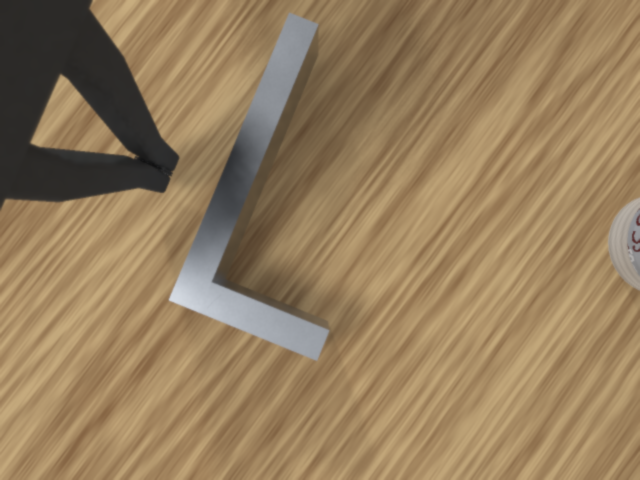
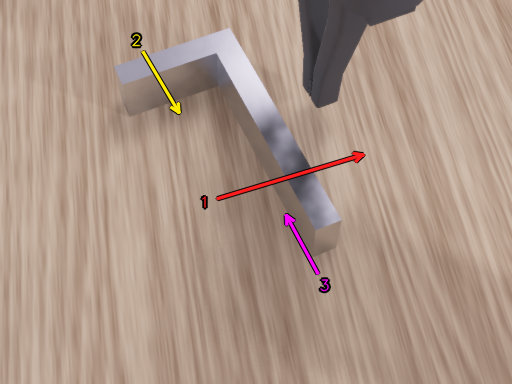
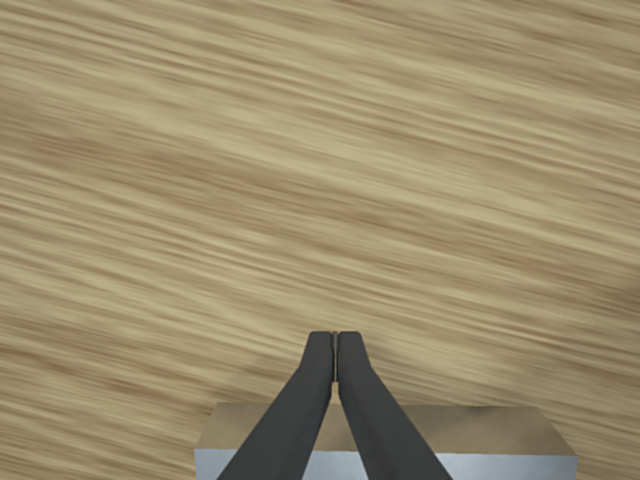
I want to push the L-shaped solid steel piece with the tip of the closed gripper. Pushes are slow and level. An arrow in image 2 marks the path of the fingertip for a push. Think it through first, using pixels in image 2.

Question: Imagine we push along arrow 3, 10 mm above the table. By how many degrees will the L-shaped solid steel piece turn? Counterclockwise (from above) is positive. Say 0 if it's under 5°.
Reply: Center of mass: (238, 119)
Path: (317, 273) to (286, 215)
Looking along the push, its line passes 1 mm left of the center of mass.
That leaves almost no lever to turn it.
Answer: 0
